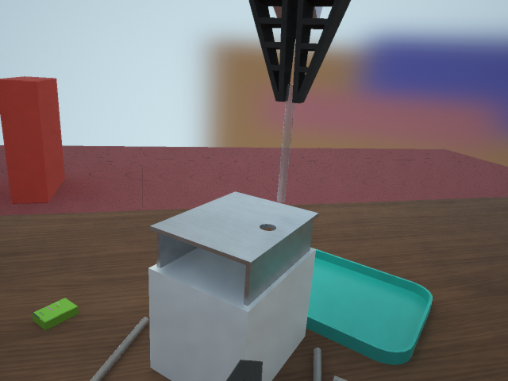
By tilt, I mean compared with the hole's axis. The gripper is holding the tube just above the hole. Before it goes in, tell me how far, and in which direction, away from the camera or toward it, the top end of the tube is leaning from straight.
6.9 degrees, toward the camera
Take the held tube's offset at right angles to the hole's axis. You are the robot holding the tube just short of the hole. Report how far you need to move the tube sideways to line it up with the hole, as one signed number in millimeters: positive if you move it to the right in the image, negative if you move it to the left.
-7 mm
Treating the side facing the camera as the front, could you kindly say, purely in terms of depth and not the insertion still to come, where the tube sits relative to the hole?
Behind it
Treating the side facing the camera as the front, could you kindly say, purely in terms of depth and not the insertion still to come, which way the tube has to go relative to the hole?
Toward the front
